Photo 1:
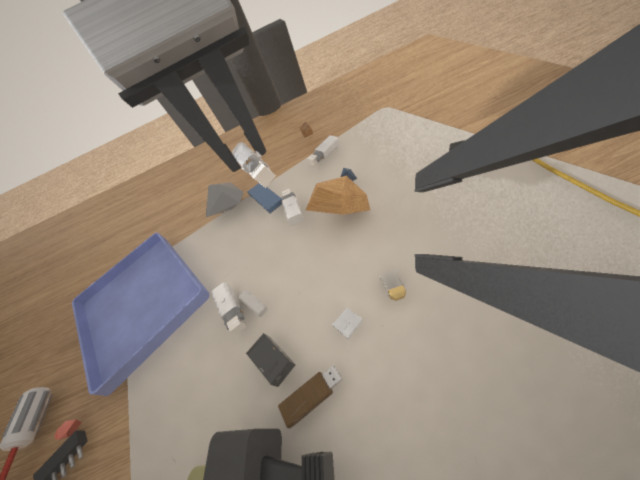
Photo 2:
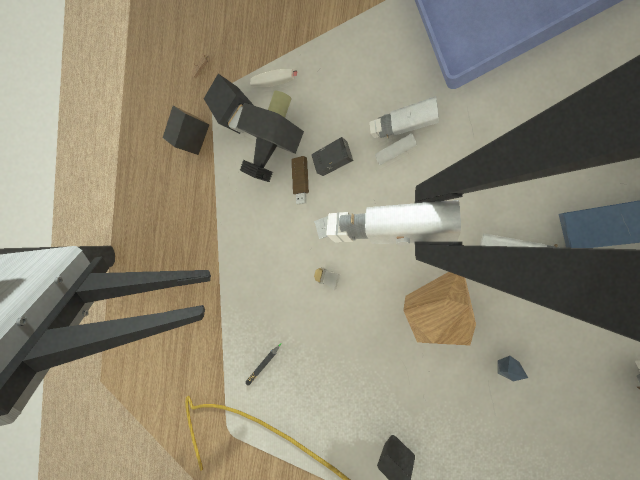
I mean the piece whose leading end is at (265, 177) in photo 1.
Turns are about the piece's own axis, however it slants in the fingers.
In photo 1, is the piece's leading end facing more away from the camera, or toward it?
Toward

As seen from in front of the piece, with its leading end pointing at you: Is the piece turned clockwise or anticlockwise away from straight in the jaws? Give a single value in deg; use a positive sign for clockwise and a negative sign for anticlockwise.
-18

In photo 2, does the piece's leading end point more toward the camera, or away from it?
Away
